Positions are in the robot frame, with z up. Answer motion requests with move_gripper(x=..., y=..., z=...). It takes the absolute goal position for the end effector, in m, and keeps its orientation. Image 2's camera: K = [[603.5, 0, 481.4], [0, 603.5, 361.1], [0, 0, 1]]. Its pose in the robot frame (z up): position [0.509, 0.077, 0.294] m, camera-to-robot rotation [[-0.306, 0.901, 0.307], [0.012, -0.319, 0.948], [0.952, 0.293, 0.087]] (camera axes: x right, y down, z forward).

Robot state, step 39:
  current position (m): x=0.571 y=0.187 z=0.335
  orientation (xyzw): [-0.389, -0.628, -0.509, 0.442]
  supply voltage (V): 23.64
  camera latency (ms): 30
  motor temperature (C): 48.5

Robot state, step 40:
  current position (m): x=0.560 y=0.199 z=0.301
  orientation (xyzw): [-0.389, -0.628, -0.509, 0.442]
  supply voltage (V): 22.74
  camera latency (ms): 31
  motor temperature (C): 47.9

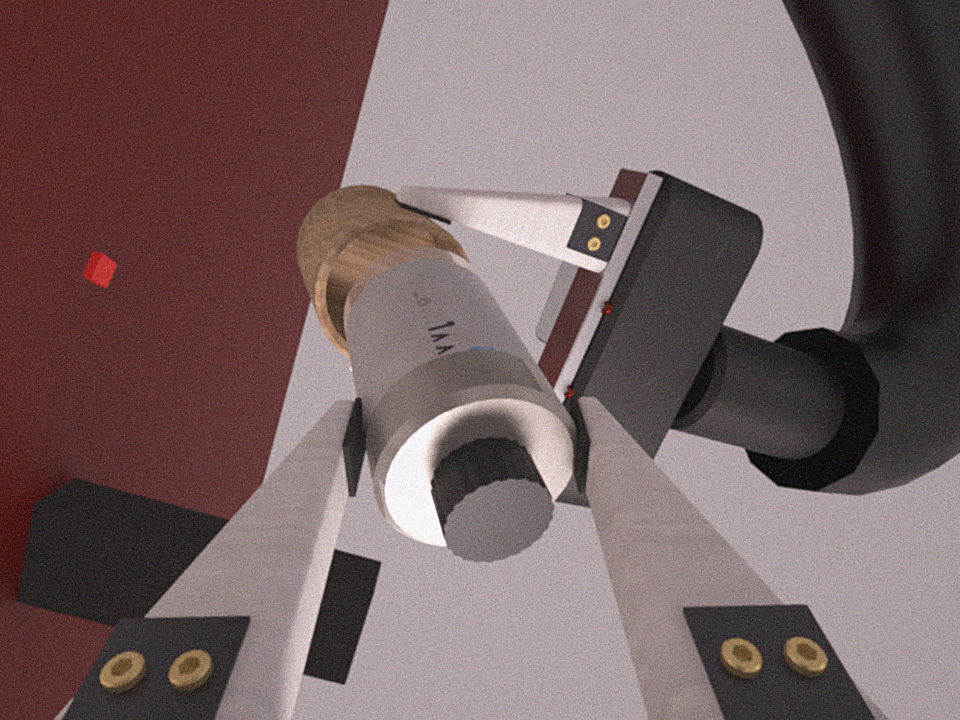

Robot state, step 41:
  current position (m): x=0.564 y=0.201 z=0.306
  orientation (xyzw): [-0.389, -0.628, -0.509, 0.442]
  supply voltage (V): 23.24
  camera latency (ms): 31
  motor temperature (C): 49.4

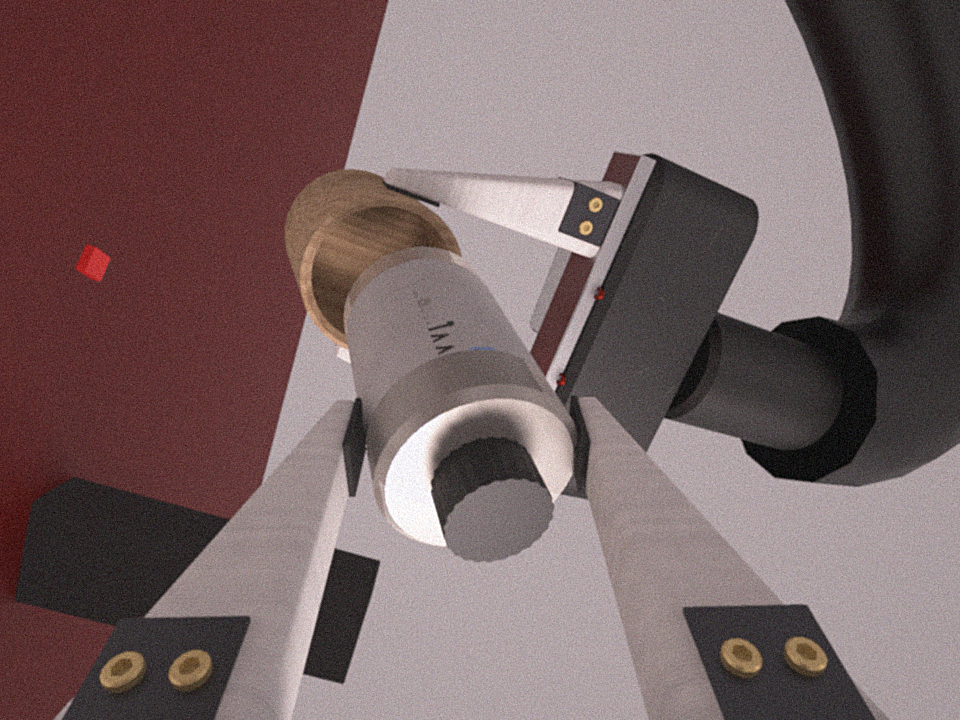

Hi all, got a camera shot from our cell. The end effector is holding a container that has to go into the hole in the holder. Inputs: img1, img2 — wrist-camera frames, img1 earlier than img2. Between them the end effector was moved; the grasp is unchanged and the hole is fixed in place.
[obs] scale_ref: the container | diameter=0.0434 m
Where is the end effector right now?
x=0.564 y=0.201 z=0.306
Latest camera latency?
31 ms
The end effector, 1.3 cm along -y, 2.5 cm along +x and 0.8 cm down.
move_gripper(x=0.589, y=0.188, z=0.298)
